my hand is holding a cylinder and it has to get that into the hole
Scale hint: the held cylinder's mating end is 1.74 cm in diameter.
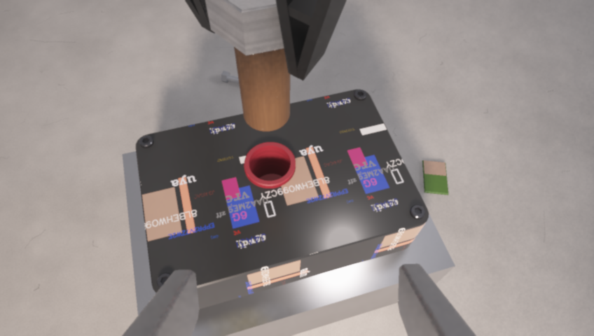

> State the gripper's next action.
It's lined up and straight, so slide it straight in.
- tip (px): (266, 112)
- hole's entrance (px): (269, 162)
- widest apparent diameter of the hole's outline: 42 px
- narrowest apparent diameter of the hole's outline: 35 px
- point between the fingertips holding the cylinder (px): (261, 40)
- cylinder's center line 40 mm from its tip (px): (261, 26)
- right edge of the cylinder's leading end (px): (289, 111)
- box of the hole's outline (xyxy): [249, 145, 290, 180]
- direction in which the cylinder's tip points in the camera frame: [-0.02, 0.52, 0.85]
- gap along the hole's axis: 35.5 mm
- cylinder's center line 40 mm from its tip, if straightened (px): (261, 25)
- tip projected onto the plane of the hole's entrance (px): (269, 162)
